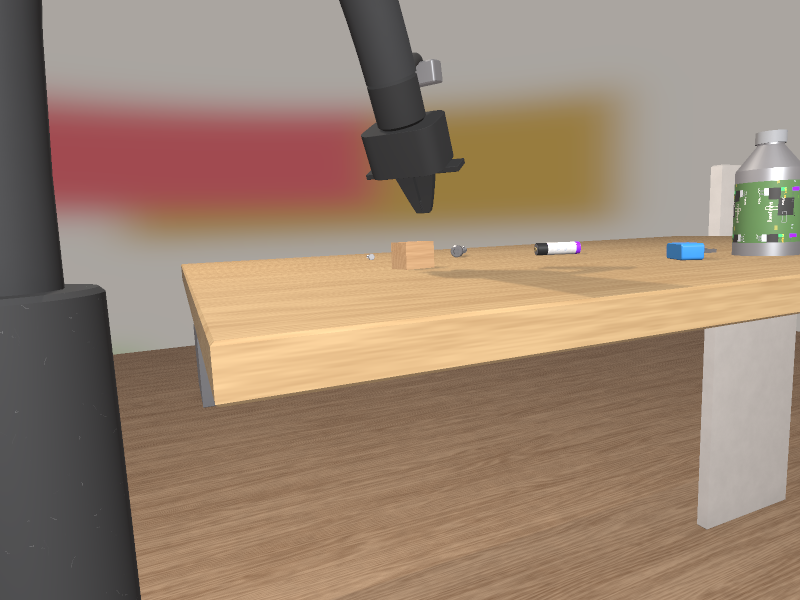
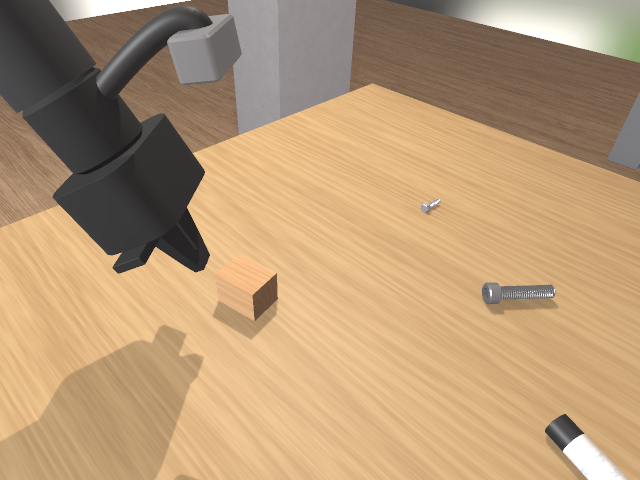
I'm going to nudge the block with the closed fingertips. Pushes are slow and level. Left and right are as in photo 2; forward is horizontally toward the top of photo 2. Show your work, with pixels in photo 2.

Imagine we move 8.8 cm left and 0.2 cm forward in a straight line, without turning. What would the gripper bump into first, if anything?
Path of the gripper's tip: [203, 264] to [81, 259]
Height above the table: 6.4 cm to 6.4 cm
Nothing is in the way.
Answer: Nothing
